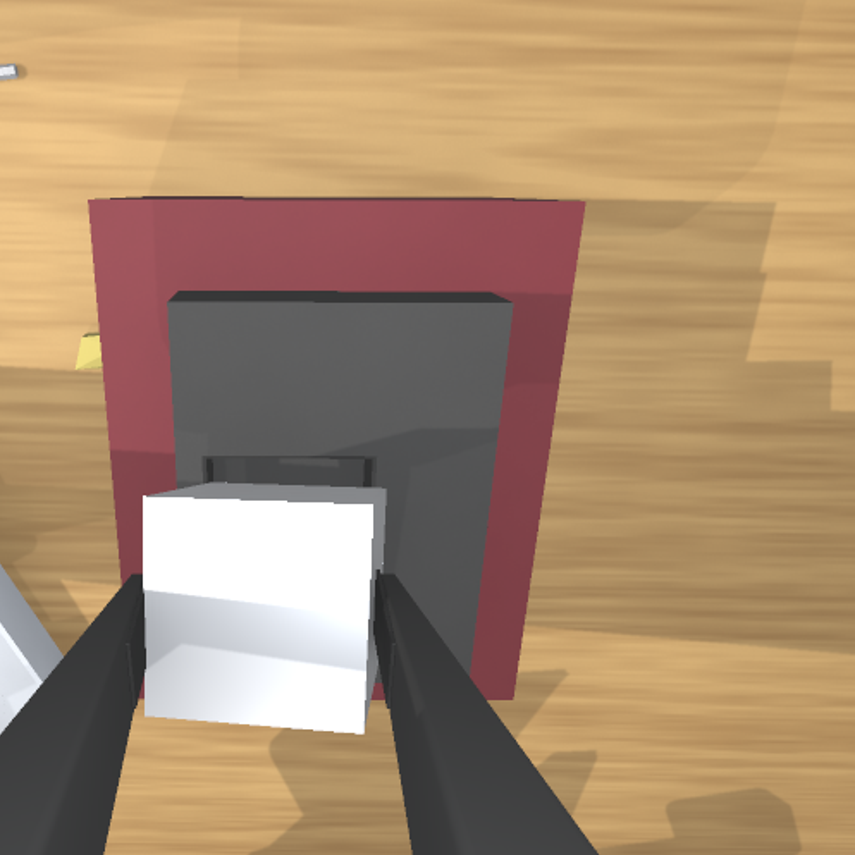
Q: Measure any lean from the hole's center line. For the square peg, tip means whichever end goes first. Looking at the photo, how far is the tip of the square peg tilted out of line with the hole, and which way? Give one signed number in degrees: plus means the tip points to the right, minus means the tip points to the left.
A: 9.3°
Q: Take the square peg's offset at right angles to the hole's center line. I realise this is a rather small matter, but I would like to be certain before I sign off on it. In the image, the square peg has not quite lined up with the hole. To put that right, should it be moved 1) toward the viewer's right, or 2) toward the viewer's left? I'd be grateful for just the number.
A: 2
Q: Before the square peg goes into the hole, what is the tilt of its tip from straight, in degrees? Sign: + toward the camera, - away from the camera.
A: -15.8°
